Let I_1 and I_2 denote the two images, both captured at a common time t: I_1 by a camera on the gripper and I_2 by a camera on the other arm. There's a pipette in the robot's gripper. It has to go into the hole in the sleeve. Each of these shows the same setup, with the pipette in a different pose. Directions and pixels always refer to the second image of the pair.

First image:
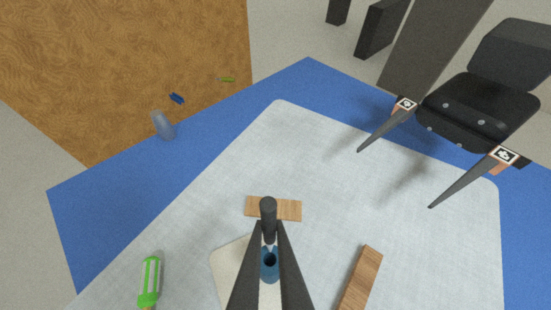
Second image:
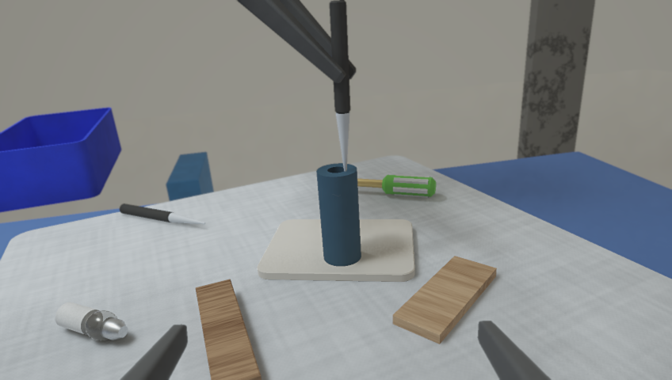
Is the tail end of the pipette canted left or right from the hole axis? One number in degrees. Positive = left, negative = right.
-0.7

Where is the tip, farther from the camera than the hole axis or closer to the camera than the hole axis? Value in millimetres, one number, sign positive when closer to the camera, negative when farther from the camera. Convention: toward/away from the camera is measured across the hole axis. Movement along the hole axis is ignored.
+3

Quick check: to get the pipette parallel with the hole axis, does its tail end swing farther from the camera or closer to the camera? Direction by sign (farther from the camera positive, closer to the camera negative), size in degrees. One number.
-0.3
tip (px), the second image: (345, 170)
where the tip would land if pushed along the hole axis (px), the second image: (345, 171)

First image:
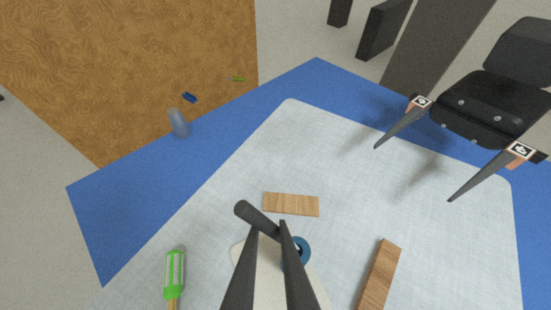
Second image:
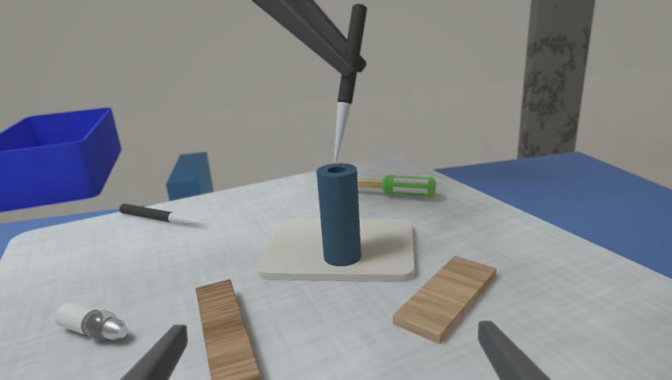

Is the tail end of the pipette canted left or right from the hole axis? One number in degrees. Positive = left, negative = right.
-12.9

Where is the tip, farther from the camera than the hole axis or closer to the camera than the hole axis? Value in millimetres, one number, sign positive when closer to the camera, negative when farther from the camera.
+1

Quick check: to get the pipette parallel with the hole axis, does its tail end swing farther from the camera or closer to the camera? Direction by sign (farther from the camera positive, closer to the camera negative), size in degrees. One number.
-21.1
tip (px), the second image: (335, 161)
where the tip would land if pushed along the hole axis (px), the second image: (335, 170)

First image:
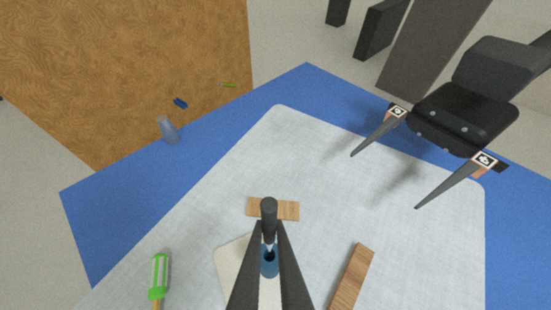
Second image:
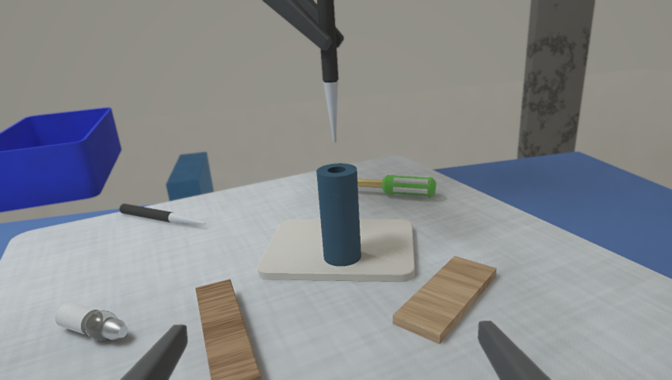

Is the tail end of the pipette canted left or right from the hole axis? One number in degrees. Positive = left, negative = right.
0.0

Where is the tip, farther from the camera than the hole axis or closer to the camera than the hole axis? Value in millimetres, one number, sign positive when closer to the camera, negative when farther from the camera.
0

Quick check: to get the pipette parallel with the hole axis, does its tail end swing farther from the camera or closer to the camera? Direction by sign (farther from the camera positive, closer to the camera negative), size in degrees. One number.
0.0
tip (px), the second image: (334, 142)
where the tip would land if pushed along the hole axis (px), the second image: (336, 169)

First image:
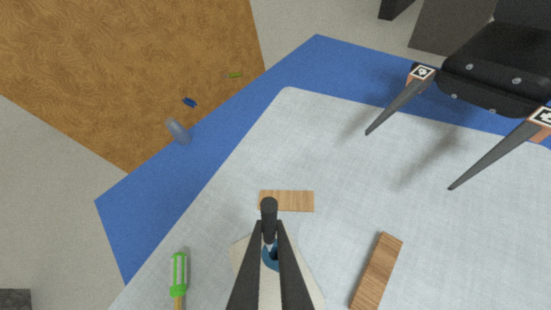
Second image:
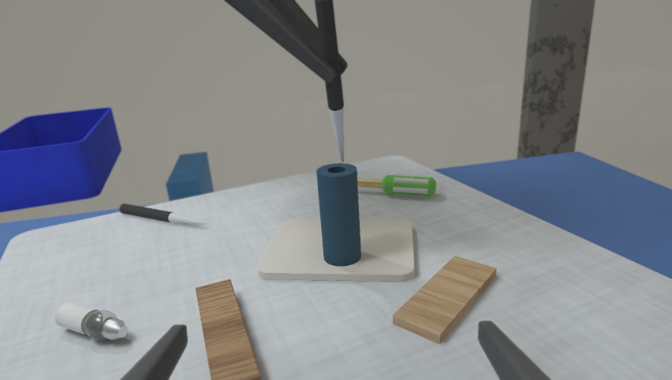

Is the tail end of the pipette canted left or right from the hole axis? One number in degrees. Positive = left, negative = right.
+2.9

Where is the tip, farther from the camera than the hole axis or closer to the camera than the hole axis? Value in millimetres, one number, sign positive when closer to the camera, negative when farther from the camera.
-2

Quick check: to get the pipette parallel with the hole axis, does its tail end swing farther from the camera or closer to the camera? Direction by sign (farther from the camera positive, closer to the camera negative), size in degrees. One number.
+11.4
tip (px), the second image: (342, 161)
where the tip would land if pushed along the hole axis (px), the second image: (343, 168)

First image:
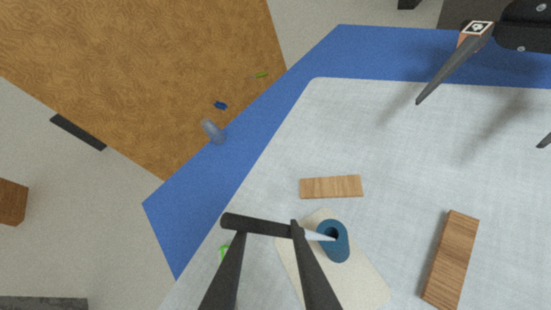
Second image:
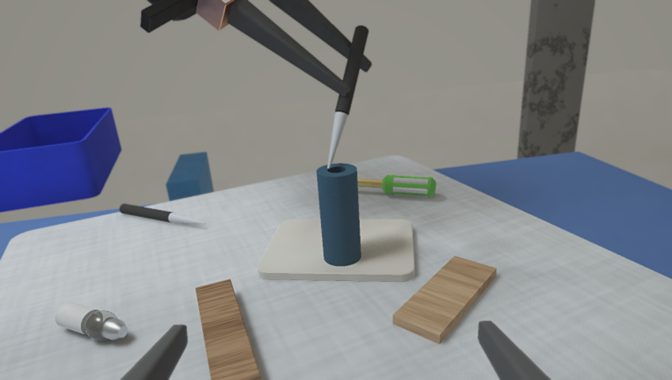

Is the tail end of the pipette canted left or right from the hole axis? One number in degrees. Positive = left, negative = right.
-17.1

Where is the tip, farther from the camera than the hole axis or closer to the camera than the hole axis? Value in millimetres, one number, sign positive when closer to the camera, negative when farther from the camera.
-1

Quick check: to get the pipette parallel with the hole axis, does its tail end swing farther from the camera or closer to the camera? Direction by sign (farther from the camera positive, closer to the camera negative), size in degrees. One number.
-30.9
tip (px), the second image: (328, 168)
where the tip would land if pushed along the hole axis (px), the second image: (328, 169)
